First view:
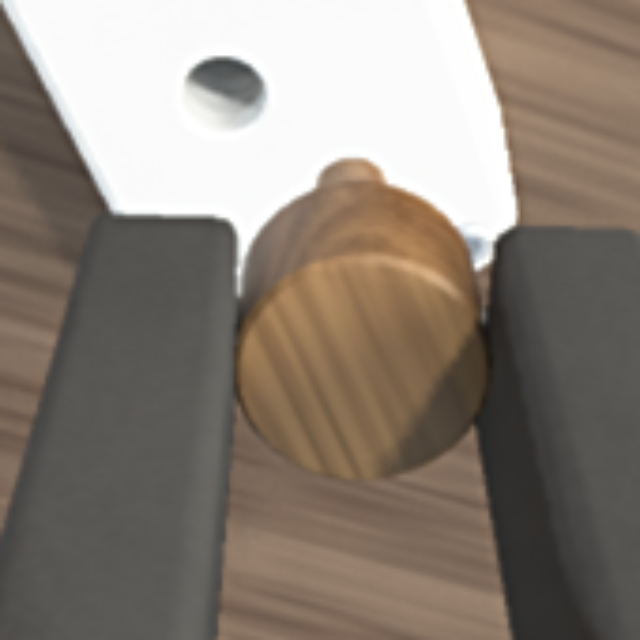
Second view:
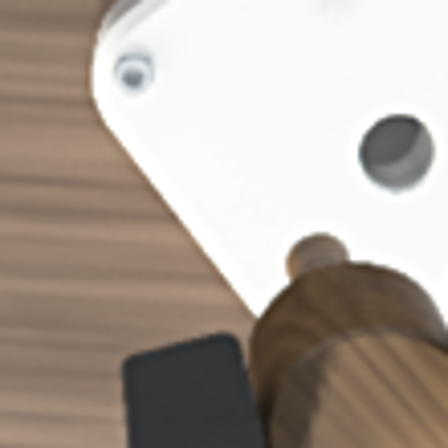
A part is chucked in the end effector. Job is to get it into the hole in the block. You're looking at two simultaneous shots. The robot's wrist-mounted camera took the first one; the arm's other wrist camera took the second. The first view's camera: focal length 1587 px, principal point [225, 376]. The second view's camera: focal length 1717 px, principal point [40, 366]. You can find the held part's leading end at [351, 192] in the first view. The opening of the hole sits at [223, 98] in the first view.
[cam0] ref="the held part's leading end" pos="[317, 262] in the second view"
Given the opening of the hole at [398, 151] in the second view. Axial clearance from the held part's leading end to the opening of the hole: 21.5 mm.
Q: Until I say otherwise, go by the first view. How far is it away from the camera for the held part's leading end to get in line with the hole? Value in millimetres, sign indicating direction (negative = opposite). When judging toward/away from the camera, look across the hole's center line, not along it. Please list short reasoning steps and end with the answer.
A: The first view: tip at [351, 192], hole at [223, 98]
The second view: tip at [317, 262], hole at [398, 151]
Let g be the gap along the axis, d the offset away from the first view's camera, and s the offset to the right in the first view
s ≈ 12.1 mm
In the first view it looks 6.8 mm out along the axis: 0.5 g + 0.87 d - 0.07 s = 6.8
In the second view it looks 4.3 mm out along the axis: 0.26 g - 0.89 d - 0.37 s = 4.3
Solving: g = 21.5 mm, d = -3.6 mm
Answer: +3.6
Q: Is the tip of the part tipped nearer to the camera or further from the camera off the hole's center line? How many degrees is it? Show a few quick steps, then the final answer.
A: Tip at [351, 192]
30 mm back along its center line: [361, 362]
If it were straight, that would be at [357, 421]
The difference has a component of 55.3 px nearer to the camera
At about 10.88 px/mm, that's 55.3 / 10.88 = 5.1 mm
Its rear end leans asin(5.1 / 30) = 10° that way, so its tip points further from the camera
Answer: further, 10°
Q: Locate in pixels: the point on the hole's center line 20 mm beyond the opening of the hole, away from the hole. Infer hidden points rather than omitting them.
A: [211, 211]
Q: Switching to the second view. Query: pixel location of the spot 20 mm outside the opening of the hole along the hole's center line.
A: [429, 194]
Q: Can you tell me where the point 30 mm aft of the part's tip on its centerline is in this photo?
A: [369, 415]
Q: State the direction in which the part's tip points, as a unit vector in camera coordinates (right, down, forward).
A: [0.00, -0.48, 0.88]
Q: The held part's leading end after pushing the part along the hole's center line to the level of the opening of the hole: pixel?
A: [296, 210]
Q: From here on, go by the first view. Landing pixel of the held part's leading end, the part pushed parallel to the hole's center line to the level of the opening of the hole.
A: [348, 70]
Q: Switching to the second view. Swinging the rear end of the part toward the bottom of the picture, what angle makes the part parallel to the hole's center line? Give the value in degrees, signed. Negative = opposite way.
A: -9
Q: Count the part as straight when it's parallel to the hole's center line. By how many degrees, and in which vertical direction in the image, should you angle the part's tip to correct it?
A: 9° down
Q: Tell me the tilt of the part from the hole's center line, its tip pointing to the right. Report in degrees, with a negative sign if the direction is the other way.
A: -3
